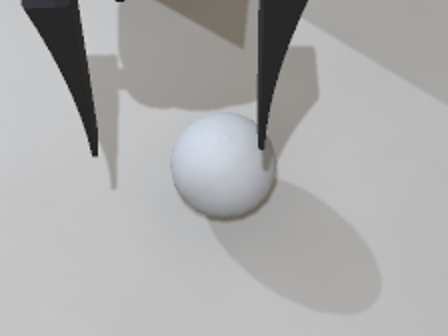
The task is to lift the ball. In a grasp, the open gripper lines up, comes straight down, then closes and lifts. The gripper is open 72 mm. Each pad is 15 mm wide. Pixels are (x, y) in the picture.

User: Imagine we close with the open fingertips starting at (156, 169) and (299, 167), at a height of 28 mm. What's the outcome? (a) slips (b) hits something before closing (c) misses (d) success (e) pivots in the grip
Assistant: d
